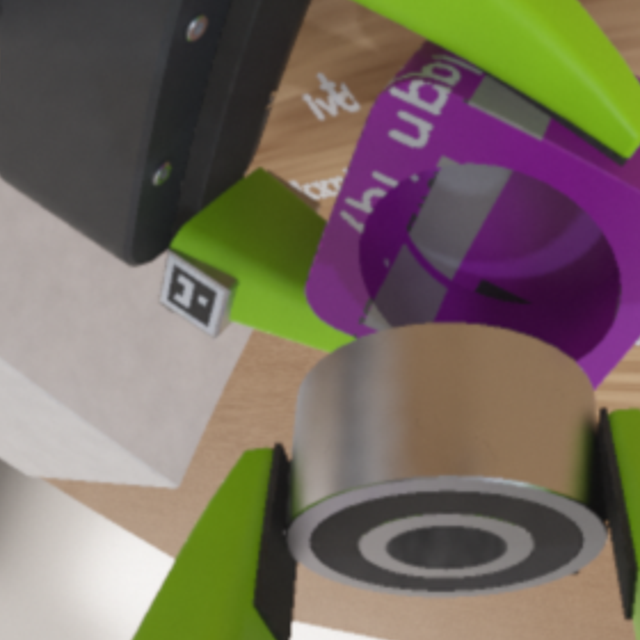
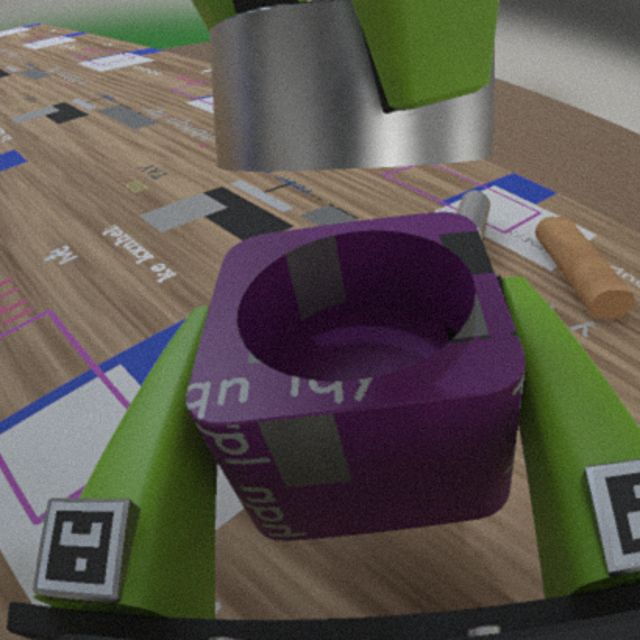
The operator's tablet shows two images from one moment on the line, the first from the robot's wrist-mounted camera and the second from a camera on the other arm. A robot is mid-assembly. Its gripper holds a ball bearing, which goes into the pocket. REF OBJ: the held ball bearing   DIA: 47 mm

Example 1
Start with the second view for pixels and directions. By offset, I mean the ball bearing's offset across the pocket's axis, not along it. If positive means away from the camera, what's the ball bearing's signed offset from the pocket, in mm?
+1.7 mm
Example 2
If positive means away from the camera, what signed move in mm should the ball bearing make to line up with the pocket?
-1.7 mm
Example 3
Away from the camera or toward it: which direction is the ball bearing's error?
Away from the camera.
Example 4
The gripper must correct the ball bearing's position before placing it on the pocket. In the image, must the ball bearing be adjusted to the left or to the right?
To the left
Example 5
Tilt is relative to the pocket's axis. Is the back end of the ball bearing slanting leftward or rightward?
It slants rightward.
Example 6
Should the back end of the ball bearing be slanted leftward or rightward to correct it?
It should be slanted leftward.
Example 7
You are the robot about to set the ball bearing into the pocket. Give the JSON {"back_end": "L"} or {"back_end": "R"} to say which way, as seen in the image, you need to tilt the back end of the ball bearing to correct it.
{"back_end": "L"}
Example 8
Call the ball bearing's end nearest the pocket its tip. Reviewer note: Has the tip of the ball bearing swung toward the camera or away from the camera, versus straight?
The tip has swung 17° toward the camera.
